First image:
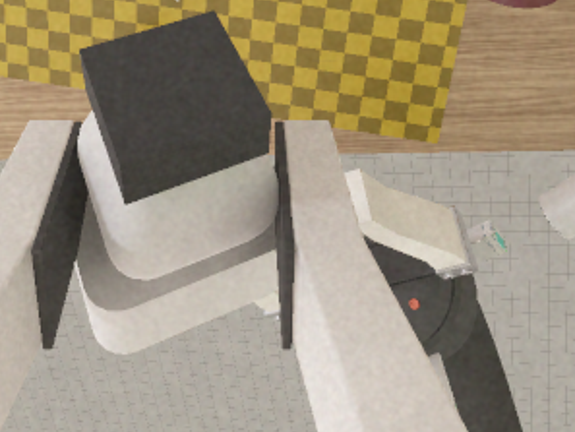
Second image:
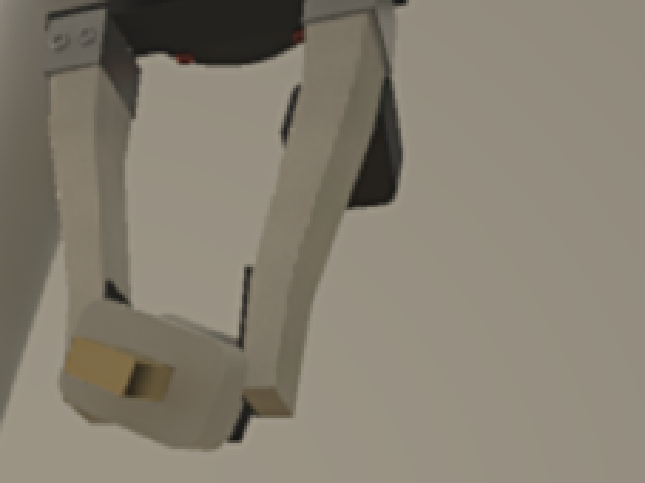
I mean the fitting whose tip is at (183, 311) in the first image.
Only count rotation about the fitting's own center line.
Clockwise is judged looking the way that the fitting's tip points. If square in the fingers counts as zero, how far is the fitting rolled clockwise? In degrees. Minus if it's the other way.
-23
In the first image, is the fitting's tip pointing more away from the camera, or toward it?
Away
